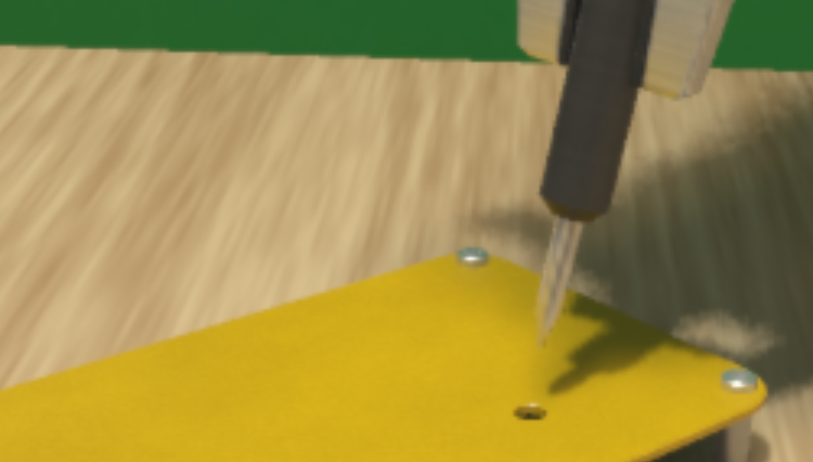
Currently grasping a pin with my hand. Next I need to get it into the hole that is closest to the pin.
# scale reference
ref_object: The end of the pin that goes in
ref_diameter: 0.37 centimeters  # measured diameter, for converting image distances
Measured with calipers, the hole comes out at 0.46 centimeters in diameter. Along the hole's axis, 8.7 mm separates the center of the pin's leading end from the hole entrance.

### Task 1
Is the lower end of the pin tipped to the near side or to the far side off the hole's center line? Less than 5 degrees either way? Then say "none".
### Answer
near side

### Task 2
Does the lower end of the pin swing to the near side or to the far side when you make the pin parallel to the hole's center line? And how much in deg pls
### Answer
far side, 11 degrees
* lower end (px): [539, 349]
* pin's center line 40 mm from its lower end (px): [610, 48]
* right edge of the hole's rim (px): [546, 412]
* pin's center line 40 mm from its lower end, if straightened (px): [548, 50]
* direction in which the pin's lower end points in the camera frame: [-0.23, 0.90, 0.38]
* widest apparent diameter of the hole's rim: 33 px
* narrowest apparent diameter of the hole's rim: 15 px
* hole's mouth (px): [530, 411]

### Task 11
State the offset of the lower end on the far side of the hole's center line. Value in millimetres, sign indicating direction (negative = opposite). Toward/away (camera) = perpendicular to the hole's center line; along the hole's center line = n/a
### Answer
1.5

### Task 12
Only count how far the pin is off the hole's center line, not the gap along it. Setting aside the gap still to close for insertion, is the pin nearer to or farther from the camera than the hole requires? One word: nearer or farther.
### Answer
farther
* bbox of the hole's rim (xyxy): [514, 403, 546, 419]

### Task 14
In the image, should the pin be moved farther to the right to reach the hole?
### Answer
No
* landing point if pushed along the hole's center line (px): [537, 406]
